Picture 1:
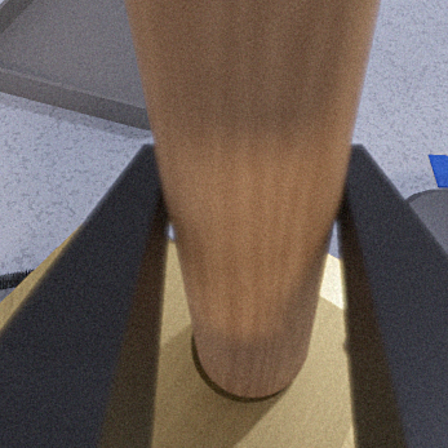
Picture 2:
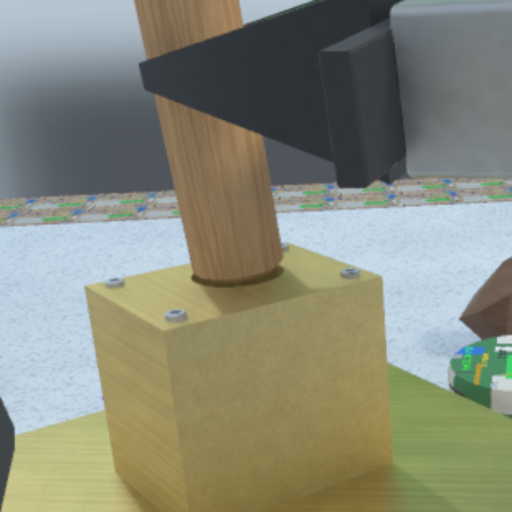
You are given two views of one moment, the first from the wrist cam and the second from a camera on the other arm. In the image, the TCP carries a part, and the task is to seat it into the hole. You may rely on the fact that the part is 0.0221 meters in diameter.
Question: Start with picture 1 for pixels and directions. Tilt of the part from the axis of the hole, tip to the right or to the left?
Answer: Right
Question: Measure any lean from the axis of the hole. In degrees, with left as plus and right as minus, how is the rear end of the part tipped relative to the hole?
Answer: +6°
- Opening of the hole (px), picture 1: (247, 342)
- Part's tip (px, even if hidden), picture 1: (252, 339)
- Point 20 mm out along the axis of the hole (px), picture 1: (258, 300)
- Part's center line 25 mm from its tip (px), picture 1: (252, 279)
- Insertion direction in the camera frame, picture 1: [-0.10, 0.65, 0.75]
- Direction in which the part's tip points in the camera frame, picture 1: [0.00, 0.68, 0.73]
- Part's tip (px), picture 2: (239, 267)
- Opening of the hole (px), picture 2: (237, 273)
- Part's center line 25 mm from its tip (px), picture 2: (219, 167)
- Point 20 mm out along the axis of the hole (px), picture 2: (228, 192)
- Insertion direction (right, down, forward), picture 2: [0.03, 0.92, 0.38]
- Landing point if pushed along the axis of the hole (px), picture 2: (239, 272)
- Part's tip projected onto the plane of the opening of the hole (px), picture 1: (252, 342)
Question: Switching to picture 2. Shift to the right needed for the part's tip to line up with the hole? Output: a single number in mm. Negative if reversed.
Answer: 0
